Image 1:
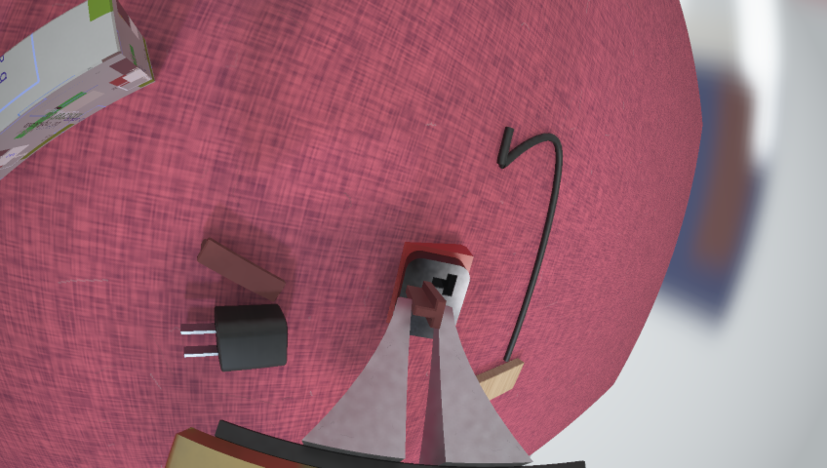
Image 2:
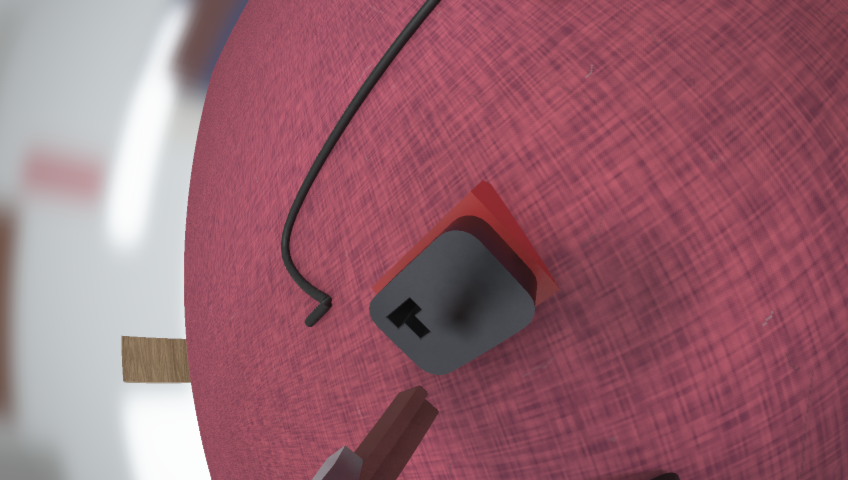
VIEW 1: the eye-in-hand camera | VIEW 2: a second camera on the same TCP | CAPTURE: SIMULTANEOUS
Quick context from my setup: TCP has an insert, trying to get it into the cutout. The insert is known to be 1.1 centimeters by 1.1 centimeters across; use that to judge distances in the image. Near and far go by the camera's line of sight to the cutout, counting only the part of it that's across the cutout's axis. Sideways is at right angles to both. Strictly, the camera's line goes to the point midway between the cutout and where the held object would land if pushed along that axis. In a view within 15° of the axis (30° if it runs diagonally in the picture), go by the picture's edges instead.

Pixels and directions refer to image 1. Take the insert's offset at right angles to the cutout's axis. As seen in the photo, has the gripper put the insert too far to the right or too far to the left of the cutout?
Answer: It has put it too far to the left.
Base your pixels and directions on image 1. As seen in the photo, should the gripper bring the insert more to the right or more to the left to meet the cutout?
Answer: It should bring it more to the right.
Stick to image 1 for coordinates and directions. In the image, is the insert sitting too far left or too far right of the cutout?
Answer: Left
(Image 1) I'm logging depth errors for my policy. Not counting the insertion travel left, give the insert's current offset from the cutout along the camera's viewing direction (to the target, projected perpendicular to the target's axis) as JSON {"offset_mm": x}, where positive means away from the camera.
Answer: {"offset_mm": -9}
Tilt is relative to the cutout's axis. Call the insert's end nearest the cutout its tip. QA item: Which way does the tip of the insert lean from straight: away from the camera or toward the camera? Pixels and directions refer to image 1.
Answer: The tip leans 11° away from the camera.
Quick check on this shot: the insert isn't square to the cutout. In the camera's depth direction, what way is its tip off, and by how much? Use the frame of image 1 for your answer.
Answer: Away from the camera, 11°
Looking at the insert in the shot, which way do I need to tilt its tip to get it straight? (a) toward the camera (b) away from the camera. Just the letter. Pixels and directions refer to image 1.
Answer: a
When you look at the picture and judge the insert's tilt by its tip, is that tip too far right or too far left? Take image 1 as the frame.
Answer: The tip is too far left.
